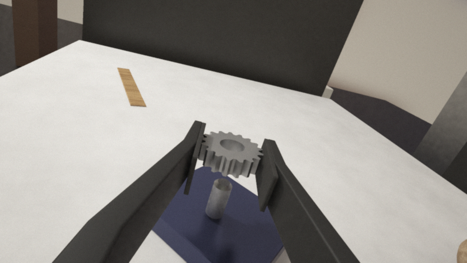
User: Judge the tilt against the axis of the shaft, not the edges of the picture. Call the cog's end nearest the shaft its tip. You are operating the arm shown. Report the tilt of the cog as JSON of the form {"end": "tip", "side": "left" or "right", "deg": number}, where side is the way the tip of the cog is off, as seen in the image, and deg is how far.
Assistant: {"end": "tip", "side": "right", "deg": 2}
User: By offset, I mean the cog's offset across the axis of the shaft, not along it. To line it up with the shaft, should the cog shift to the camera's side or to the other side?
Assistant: the camera's side
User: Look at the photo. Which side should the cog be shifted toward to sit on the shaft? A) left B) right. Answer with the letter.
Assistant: B
